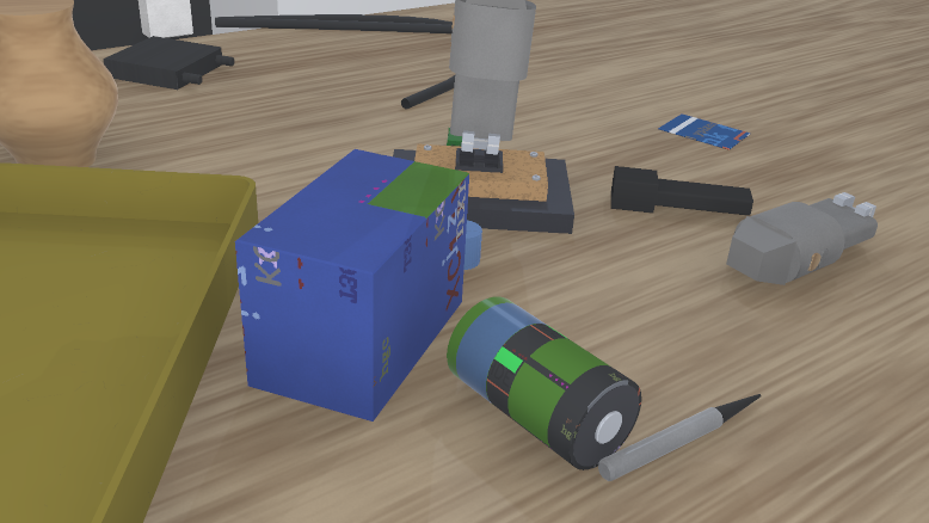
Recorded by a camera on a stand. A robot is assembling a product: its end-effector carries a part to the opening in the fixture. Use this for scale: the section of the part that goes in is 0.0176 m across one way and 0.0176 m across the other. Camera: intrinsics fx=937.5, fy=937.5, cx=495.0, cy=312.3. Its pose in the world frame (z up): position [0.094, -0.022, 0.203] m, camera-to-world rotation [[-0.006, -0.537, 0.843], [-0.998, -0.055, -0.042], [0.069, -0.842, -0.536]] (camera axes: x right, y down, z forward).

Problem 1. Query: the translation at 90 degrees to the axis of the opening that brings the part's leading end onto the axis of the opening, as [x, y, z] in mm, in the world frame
[-0.6, -0.3, 0.0]

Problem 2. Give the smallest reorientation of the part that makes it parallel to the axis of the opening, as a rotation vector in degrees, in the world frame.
[-3, -2, 0]

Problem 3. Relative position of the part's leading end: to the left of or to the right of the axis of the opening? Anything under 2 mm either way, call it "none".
none

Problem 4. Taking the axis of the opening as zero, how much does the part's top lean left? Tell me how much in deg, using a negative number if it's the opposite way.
-3

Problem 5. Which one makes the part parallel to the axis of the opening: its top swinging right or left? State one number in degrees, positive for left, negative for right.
3

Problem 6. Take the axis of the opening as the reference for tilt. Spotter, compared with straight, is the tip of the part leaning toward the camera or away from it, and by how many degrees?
Toward the camera, 2°

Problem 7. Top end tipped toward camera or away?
away

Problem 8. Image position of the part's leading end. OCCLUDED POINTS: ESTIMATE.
(479, 146)

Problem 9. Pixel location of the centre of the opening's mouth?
(479, 158)

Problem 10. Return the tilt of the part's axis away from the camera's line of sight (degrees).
70 degrees

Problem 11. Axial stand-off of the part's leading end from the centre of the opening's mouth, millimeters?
5.9 mm

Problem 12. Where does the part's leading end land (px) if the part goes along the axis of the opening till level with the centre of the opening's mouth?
(478, 158)
